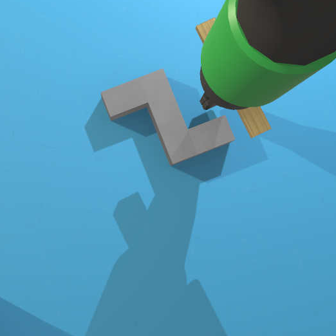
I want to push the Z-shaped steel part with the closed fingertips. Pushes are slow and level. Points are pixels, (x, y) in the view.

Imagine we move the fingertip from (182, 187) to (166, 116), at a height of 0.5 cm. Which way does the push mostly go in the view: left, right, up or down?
up

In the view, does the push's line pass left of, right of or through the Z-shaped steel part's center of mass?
Through it

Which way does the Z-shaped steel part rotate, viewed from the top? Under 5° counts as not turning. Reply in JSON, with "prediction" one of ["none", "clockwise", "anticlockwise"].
{"prediction": "none"}
